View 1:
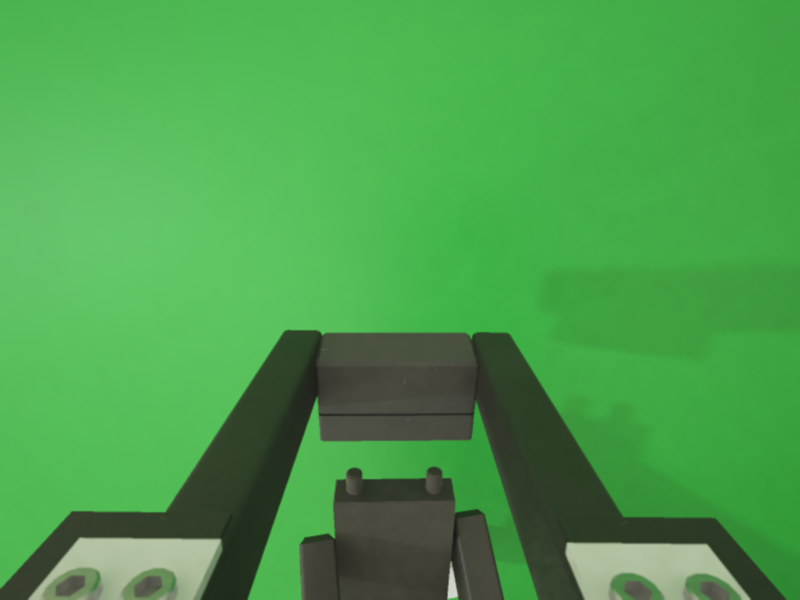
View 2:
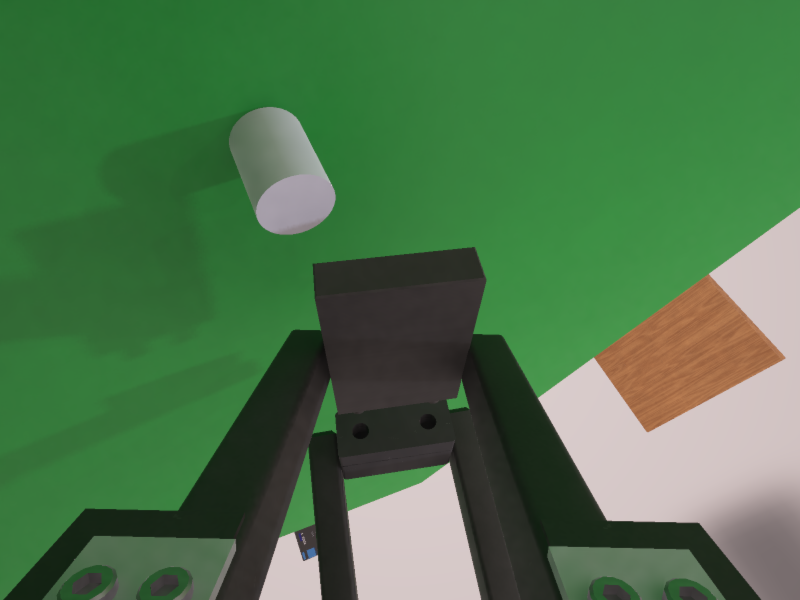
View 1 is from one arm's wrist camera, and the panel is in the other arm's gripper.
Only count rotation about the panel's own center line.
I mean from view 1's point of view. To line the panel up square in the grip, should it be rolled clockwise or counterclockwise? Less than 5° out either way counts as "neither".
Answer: Counterclockwise
